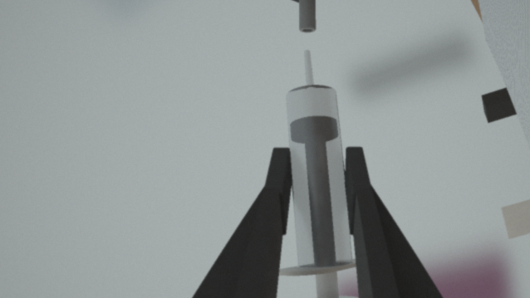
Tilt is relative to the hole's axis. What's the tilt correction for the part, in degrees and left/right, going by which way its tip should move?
4° right
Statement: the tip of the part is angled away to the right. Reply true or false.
false
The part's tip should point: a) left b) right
b
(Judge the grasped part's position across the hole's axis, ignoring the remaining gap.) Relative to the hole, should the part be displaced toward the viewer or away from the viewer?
Toward the viewer
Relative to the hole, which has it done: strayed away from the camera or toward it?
away
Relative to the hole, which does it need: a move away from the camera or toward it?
toward
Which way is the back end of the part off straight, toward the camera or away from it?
Toward the camera, by 14°.
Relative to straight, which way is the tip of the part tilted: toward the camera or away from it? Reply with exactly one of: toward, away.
away
